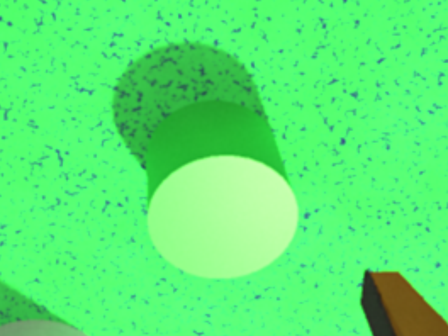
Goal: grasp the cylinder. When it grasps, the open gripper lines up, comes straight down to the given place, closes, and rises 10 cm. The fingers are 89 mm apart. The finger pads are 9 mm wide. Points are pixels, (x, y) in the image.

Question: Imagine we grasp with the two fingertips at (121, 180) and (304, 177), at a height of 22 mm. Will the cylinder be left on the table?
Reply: No.
